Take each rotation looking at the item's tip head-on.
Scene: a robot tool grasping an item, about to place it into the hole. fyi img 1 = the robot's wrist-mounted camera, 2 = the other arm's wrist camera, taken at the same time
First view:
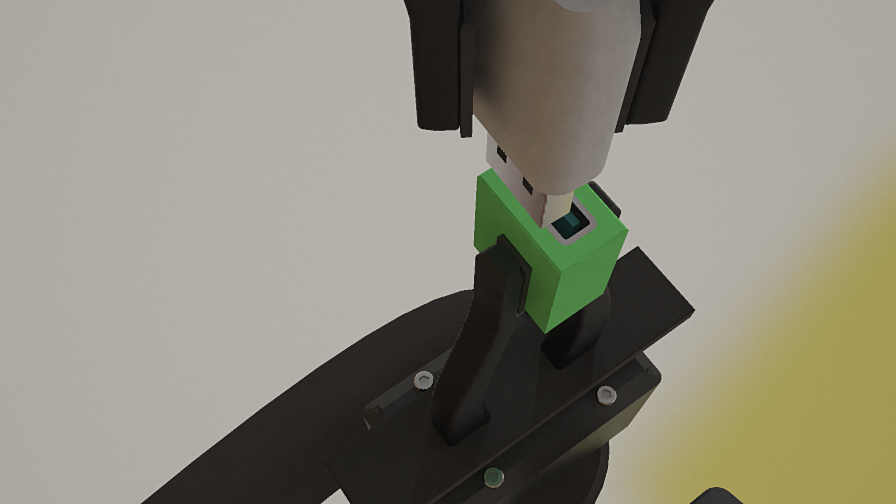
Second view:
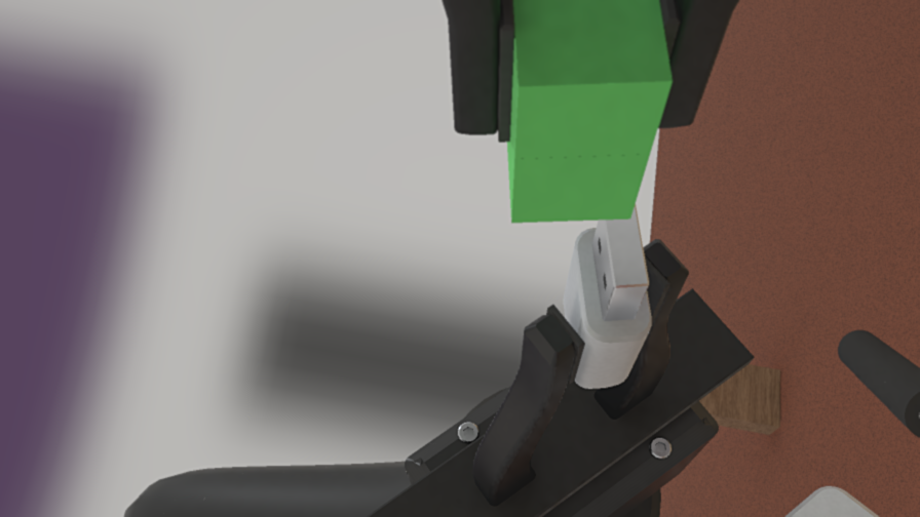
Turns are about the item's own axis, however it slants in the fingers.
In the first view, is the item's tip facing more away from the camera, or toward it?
Away
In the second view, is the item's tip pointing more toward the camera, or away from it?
Toward
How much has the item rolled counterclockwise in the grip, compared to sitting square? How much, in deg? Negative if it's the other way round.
-31
